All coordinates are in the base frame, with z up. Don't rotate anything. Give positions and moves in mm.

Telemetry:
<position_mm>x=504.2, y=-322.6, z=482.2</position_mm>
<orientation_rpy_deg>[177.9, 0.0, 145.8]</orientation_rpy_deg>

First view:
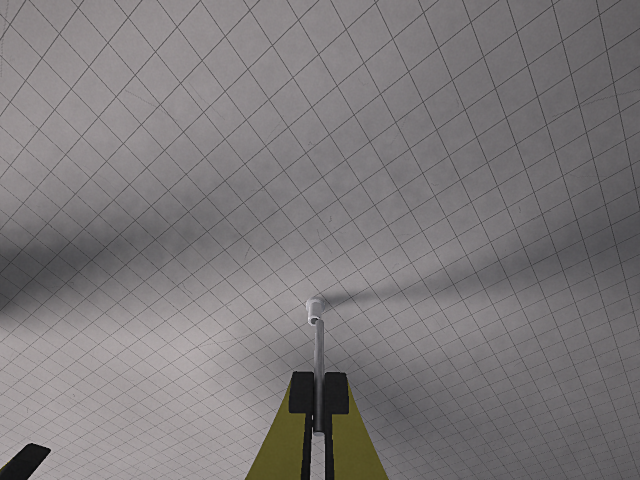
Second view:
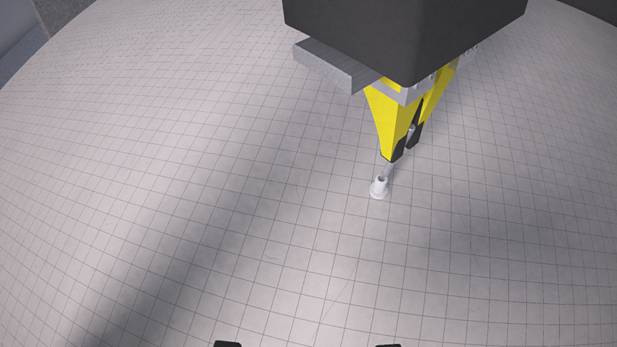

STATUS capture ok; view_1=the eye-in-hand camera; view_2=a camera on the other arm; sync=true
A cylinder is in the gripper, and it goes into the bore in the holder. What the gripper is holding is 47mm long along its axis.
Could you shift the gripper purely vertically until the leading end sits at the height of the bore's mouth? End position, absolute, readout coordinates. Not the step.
x=504.2, y=-322.6, z=481.3

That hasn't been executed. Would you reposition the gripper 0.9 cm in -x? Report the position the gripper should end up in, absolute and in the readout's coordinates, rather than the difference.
x=495.2, y=-322.6, z=482.2

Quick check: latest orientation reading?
[177.9, 0.0, 145.8]
